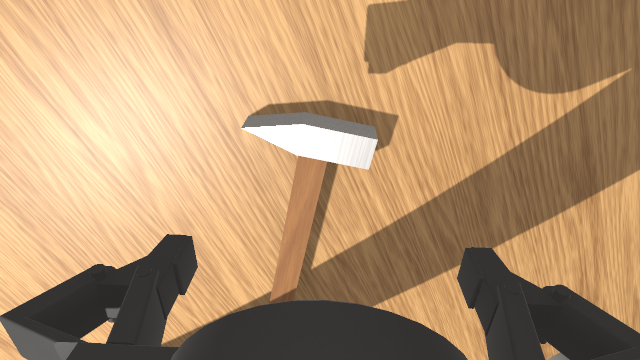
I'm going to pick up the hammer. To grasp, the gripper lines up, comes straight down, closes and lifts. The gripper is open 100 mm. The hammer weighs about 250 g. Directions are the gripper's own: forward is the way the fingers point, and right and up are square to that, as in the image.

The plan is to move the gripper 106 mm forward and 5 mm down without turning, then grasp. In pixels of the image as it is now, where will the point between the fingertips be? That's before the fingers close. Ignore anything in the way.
(330, 149)

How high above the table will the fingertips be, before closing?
12 mm

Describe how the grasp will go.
It's held firmly, and lifts cleanly.
